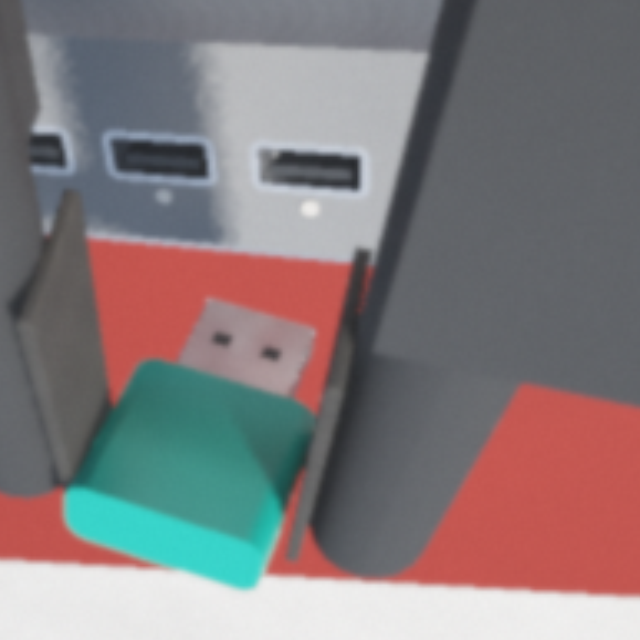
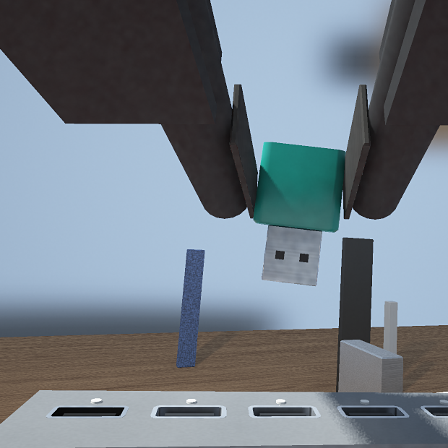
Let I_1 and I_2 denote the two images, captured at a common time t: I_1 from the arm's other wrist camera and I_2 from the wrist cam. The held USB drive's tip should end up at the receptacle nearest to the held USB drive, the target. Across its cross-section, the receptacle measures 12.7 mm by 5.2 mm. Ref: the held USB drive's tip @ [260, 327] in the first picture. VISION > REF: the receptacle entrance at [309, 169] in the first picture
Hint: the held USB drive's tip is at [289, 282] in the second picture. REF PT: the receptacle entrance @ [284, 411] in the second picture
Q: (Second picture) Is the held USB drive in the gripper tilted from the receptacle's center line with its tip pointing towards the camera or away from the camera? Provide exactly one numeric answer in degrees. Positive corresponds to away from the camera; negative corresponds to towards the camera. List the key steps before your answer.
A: If it were straight, the held USB drive would be seen about 85° from end-on
It's seen about 85° from end-on
Its tail end leans 85 - 85 = 0°
So: 0
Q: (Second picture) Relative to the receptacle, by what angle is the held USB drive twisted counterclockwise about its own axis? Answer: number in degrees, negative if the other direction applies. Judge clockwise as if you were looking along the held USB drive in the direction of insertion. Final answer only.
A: -10
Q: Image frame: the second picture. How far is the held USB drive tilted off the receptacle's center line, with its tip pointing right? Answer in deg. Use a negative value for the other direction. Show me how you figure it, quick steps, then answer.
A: Tip at [289, 282]
30 mm back along its center line: [304, 149]
If it were straight, that would be at [296, 148]
The difference has a component of 7.6 px right
At about 4.35 px/mm, that's 7.6 / 4.35 = 1.7 mm
Its tail end leans asin(1.7 / 30) = 3° that way, so its tip points left
So: -3
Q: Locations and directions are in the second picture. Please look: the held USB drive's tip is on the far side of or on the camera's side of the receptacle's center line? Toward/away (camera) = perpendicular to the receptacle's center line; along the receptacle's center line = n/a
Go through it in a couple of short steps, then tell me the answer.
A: The second picture: tip at [289, 282], receptacle at [284, 411]
The first picture: tip at [260, 327], receptacle at [309, 169]
Let g be the gap along the axis, d the offset away from the second picture's camera, and s the offset to the right in the second picture
s ≈ -0.5 mm
In the second picture it looks 25.3 mm out along the axis: 0.95 g + 0.32 d = 25.3
In the first picture it looks 17.1 mm out along the axis: 0.58 g + 0.8 d + 0.14 s = 17.1
Solving: g = 25.7 mm, d = 2.9 mm
So: far side
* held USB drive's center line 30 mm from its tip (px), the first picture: [161, 540]
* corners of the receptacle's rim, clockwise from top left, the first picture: [256, 147], [362, 154], [361, 192], [259, 183]
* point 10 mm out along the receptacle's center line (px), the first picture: [291, 218]
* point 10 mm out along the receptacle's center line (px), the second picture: [286, 360]
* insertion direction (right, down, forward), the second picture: [-0.06, 0.99, -0.15]
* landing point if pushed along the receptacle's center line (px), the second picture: [281, 406]
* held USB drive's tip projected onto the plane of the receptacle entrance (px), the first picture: [310, 190]
